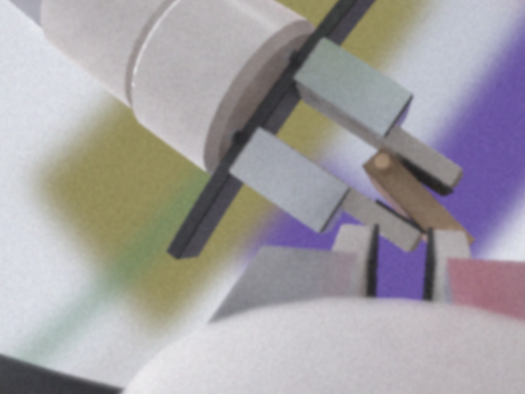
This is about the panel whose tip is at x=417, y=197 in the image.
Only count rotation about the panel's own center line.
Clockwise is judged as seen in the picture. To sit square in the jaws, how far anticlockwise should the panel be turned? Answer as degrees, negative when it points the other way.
13.7
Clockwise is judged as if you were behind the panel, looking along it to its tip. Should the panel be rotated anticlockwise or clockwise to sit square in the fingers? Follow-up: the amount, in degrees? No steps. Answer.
13.7 deg clockwise
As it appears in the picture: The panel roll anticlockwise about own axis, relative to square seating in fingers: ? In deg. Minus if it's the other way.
-13.7
